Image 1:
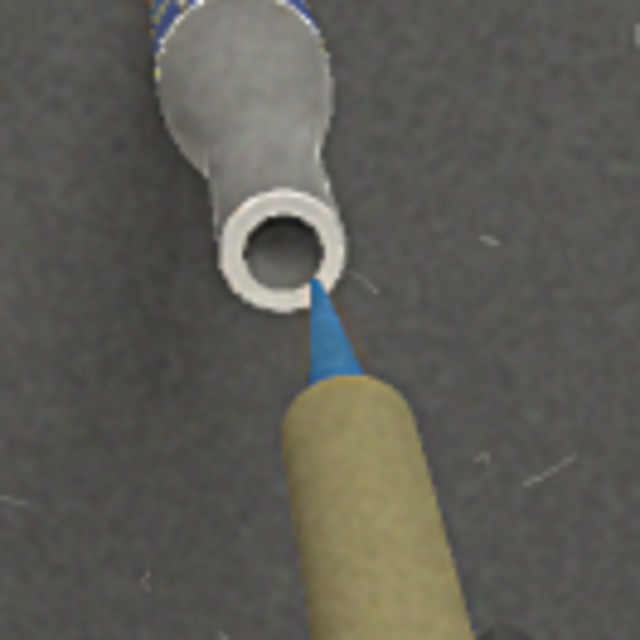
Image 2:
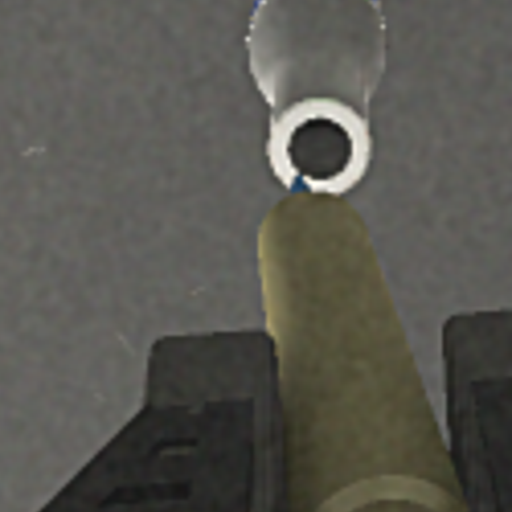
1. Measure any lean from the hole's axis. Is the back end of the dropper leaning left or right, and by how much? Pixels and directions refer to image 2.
Right, 3°
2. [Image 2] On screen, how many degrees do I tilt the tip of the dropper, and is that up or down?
3°, up
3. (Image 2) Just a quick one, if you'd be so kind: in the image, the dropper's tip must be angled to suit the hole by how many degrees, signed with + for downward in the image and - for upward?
-3°
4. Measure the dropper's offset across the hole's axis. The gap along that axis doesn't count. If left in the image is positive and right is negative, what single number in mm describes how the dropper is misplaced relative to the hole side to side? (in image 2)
+3 mm
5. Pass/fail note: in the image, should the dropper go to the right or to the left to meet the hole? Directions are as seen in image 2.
To the right
